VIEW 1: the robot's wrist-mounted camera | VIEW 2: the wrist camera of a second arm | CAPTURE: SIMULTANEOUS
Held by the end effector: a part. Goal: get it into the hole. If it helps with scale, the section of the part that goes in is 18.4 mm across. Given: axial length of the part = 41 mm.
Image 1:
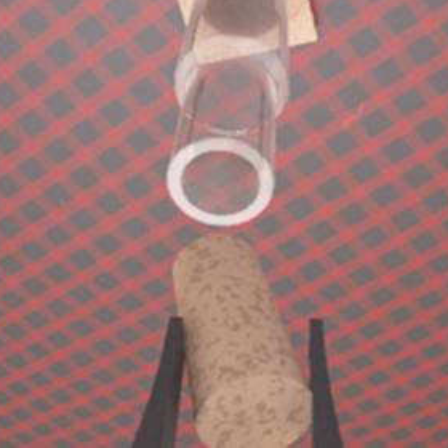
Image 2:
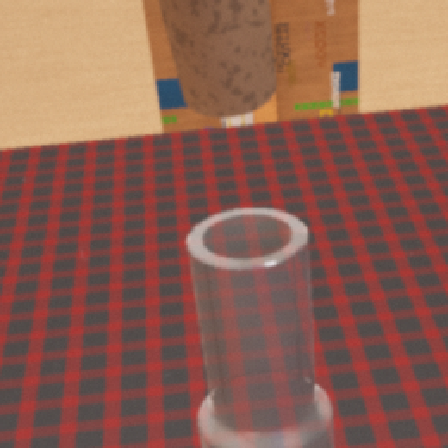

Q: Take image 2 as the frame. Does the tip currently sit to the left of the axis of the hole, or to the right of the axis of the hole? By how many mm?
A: 0.5 mm left
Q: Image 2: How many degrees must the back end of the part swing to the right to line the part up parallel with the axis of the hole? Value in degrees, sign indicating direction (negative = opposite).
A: 4
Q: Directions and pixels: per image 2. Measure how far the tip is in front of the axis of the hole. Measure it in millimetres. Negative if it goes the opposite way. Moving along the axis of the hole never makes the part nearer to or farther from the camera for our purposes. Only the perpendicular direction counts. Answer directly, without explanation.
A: 0.8
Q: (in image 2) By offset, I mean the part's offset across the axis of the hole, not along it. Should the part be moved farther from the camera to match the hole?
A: Yes
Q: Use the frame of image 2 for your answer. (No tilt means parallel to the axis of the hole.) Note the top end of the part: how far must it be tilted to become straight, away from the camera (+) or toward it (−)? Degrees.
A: 13°
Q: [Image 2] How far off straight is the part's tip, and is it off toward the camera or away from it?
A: 13°, away from the camera
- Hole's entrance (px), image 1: (220, 183)
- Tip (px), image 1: (215, 269)
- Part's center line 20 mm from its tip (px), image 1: (232, 334)
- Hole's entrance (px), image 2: (247, 235)
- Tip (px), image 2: (230, 88)
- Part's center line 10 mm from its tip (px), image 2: (220, 36)
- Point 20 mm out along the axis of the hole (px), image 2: (237, 139)
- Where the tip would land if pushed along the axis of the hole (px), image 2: (245, 237)
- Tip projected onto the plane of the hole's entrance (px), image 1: (224, 183)
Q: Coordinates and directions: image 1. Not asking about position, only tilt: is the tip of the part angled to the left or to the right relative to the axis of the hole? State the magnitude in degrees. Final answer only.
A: 12 deg left
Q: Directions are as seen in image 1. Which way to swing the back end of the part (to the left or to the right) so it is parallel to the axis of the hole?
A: Left
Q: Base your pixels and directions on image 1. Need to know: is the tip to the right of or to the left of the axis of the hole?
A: Right
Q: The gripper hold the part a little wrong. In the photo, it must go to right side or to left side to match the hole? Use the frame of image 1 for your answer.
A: Left side
